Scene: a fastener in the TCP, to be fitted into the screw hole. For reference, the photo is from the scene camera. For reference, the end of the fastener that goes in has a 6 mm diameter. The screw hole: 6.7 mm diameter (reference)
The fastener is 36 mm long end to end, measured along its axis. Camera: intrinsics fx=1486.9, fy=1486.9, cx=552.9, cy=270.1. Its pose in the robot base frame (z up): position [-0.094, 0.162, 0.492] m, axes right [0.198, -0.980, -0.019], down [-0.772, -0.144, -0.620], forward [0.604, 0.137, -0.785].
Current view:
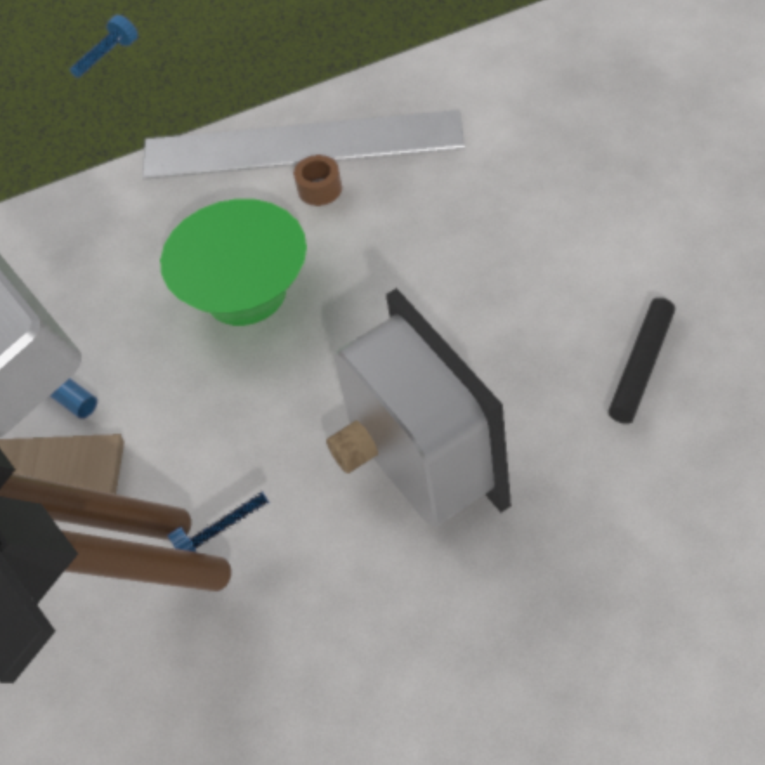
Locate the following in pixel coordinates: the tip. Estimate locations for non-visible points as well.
[265, 496]

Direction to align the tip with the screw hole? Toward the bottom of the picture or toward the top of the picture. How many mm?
down, 1.6 mm

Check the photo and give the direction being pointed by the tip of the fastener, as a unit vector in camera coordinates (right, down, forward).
[0.81, -0.51, 0.30]

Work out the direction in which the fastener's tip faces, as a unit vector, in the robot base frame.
[0.73, -0.68, 0.07]

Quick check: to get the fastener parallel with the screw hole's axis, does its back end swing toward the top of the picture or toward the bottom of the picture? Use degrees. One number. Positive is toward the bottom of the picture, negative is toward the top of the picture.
0.0

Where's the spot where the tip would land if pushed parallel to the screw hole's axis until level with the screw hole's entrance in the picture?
[335, 452]

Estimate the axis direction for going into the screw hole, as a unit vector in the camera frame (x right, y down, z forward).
[0.79, -0.49, 0.37]

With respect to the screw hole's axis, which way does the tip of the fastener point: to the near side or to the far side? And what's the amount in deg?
near side, 4.5°

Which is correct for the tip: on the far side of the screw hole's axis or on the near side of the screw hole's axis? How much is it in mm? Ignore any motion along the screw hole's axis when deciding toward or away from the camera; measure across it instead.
Can't tell exactly from this view: somewhere between 11.0 mm to the near side and 3.0 mm to the far side. A closer look or another angle would help.

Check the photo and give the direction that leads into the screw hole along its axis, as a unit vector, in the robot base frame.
[0.76, -0.65, 0.00]

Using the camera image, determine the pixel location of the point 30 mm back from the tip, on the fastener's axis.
[192, 543]
